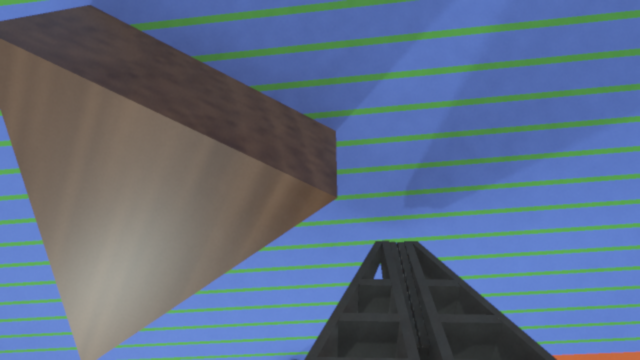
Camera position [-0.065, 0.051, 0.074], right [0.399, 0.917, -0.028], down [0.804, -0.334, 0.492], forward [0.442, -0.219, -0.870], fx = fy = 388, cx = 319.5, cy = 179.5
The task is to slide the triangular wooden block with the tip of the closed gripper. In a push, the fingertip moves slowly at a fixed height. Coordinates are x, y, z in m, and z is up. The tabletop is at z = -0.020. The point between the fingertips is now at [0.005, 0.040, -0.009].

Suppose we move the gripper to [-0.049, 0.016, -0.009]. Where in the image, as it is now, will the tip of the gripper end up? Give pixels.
[217, 107]

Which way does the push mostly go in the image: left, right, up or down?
left

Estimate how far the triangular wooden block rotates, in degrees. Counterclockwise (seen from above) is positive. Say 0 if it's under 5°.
46

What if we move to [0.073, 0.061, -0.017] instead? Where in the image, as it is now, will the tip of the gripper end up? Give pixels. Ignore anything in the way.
[509, 357]
